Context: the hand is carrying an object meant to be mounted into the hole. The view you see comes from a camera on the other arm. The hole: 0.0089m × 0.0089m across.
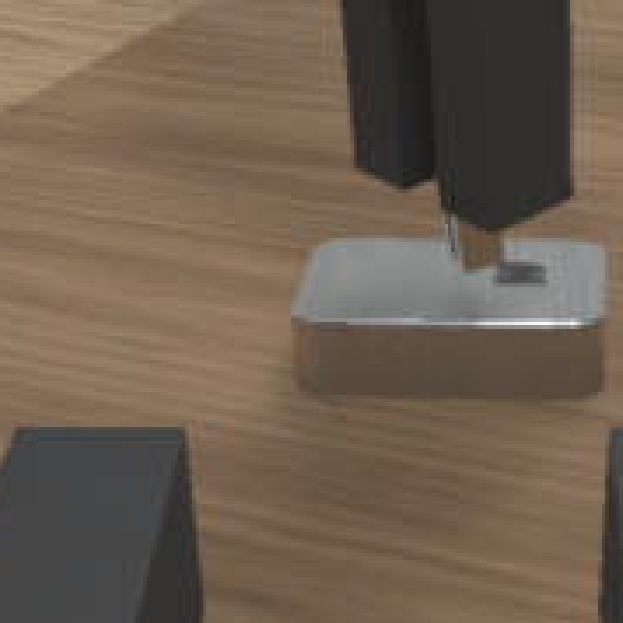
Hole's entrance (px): (520, 274)
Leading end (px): (477, 259)
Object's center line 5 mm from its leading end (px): (473, 234)
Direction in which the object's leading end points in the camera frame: [0.15, 0.85, 0.50]
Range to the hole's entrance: 29.8 cm
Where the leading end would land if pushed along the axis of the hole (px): (478, 296)
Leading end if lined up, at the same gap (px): (520, 238)
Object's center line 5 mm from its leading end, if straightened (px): (476, 233)

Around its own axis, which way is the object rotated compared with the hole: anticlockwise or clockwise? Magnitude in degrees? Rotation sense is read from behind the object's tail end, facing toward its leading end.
Can't tell exactly from this view: probably between 8.0 deg anticlockwise and 45.0 deg anticlockwise. A closer look or another angle would help.

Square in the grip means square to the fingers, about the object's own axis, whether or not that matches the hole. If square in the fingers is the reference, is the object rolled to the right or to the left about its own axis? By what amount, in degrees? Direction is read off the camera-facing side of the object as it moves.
Hard to tell from this view: somewhere between 25.0 deg left and 12.0 deg right. I'd look again from closer, or from another side.

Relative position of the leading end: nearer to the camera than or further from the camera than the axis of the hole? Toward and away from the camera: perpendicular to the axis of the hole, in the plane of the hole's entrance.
Nearer

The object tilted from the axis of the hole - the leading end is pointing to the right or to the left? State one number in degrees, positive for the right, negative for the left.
6.9

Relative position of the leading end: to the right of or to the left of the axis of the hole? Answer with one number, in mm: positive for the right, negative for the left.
-7.7

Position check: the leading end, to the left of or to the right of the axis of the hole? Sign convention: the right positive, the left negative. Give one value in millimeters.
-7.7

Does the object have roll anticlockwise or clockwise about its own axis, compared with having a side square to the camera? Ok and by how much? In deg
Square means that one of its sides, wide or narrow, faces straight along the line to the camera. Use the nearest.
Unclear from this view: somewhere between 5.0 deg clockwise and 32.0 deg anticlockwise. A closer look or another angle would help.
